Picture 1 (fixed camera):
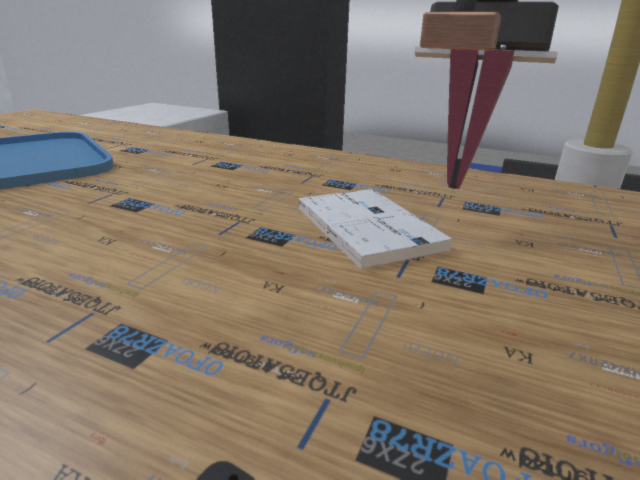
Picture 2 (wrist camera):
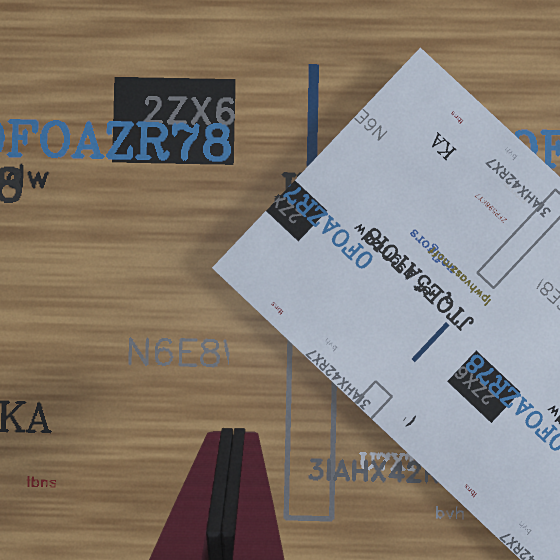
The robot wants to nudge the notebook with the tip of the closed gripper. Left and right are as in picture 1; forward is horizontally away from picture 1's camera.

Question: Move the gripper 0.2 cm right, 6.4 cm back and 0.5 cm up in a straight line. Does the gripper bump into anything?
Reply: No.
